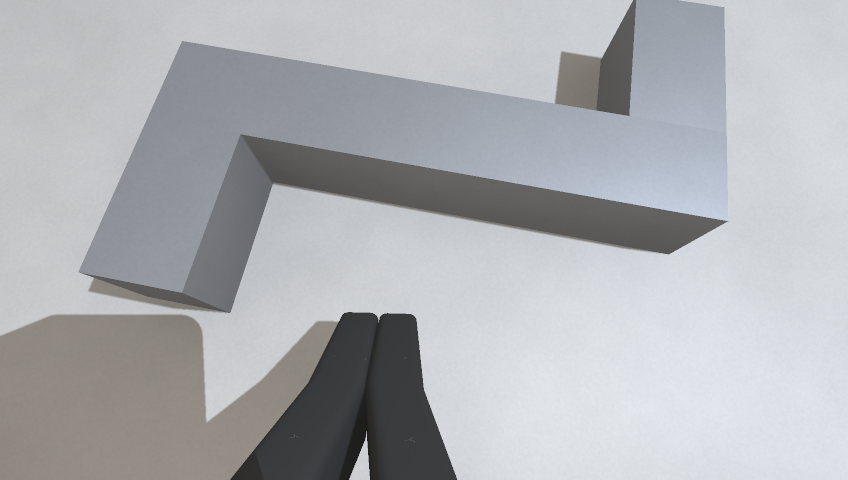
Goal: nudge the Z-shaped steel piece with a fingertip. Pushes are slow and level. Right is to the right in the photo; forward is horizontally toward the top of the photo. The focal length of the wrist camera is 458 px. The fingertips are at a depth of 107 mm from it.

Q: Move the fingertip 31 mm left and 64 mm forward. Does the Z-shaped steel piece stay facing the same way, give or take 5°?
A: No.

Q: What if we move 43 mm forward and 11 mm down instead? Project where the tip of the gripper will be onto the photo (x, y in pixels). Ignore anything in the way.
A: (387, 191)

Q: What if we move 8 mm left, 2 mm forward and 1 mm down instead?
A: (346, 331)

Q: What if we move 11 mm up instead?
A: (374, 335)

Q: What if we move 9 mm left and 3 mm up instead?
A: (336, 340)
